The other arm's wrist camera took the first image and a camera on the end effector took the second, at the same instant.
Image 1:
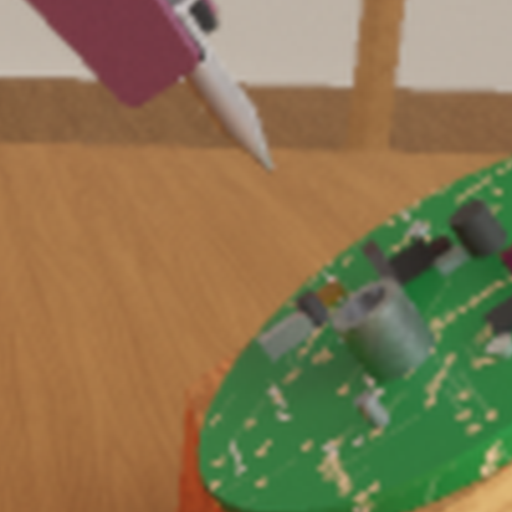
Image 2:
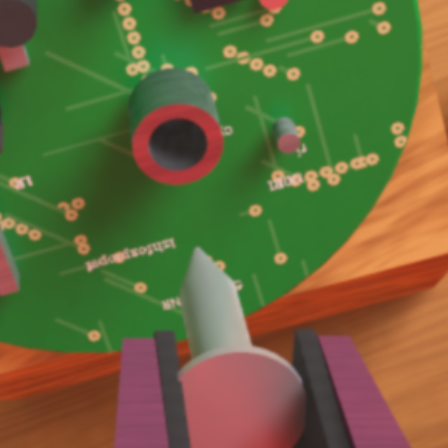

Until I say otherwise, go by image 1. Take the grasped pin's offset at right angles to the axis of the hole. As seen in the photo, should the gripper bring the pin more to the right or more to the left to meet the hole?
It should bring it more to the left.
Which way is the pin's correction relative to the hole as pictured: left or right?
Left
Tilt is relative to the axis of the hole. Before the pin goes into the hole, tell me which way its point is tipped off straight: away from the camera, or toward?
Away
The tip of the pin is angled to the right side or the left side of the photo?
It is angled to the left side.
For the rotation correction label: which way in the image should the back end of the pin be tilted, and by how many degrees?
Left, 2°
